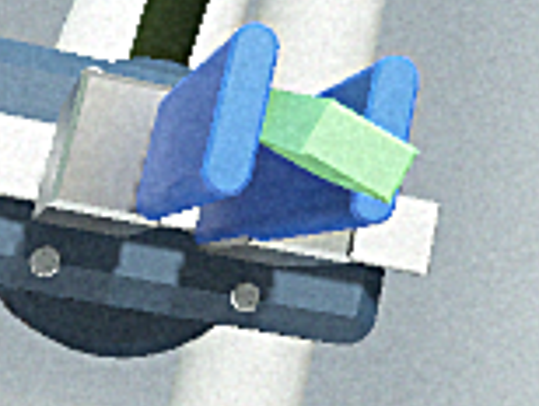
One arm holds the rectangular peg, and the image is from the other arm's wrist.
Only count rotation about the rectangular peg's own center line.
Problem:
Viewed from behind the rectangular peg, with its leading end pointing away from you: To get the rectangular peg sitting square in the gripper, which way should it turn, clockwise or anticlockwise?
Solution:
clockwise
